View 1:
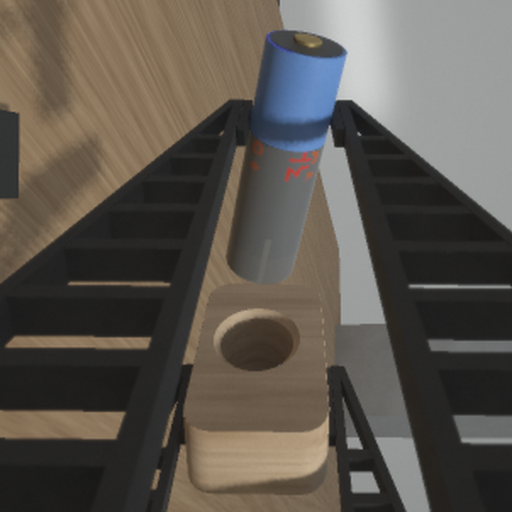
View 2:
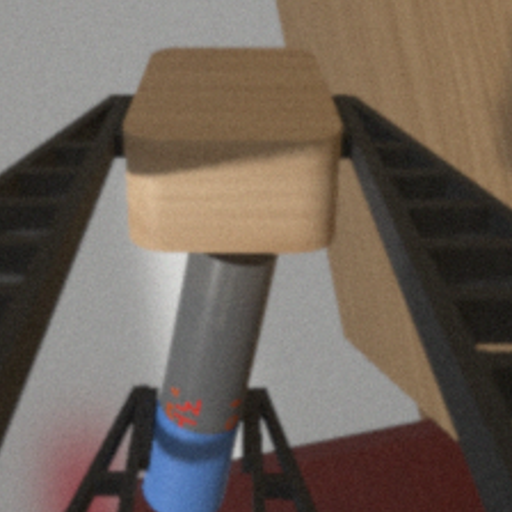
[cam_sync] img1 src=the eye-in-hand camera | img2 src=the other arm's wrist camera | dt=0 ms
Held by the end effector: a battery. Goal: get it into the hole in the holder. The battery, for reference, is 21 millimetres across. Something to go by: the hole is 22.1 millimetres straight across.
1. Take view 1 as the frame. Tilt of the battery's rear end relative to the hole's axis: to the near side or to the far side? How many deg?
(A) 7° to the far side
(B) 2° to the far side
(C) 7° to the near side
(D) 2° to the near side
C
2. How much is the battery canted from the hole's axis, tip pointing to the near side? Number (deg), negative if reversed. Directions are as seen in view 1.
-7
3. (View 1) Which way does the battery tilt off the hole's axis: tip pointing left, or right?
Left
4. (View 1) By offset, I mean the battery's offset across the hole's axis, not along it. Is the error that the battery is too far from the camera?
Yes
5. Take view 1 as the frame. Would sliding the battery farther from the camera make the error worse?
Yes
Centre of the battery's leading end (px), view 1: [259, 260]
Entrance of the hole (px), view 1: [256, 337]
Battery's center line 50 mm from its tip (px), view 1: [291, 113]
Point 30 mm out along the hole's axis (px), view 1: [255, 251]
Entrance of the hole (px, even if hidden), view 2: [238, 173]
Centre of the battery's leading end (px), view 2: [235, 243]
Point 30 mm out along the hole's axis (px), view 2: [238, 293]
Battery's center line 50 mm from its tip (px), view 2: [197, 424]
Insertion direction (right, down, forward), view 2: [0.00, -0.94, -0.34]
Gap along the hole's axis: 21.8 mm
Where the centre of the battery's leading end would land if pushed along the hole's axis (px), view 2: [235, 158]
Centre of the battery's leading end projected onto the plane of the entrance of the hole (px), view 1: [260, 319]
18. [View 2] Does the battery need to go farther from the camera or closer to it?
Closer to the camera, by 7.9 mm.
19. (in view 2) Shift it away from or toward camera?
Toward
